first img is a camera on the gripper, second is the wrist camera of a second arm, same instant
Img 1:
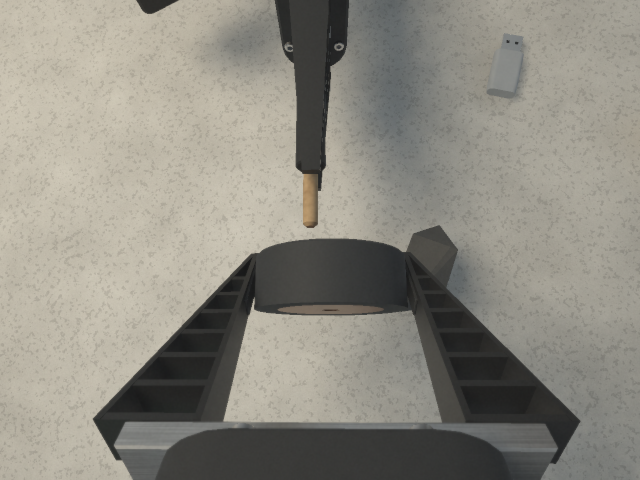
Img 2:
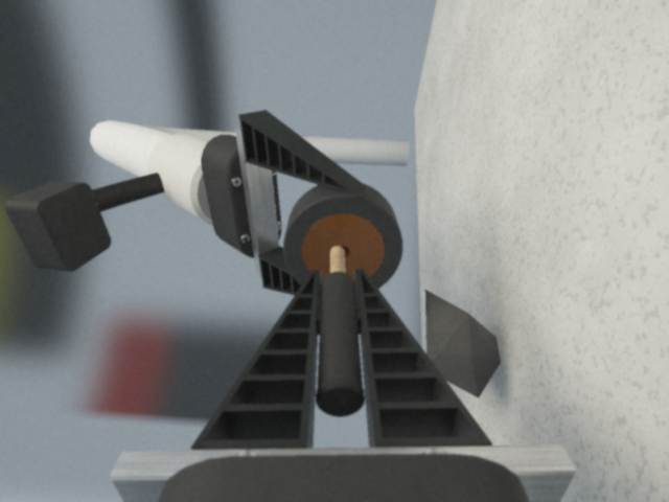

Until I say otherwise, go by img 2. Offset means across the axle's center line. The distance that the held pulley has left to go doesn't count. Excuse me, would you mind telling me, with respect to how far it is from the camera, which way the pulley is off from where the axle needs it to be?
Too far from the camera

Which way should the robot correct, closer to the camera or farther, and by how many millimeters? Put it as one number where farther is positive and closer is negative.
-7 mm

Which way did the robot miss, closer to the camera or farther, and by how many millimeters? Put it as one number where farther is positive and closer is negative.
+7 mm

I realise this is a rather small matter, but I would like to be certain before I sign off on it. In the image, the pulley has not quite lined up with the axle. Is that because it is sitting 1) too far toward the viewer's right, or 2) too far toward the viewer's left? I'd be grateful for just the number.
1

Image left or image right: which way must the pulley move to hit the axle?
Image left
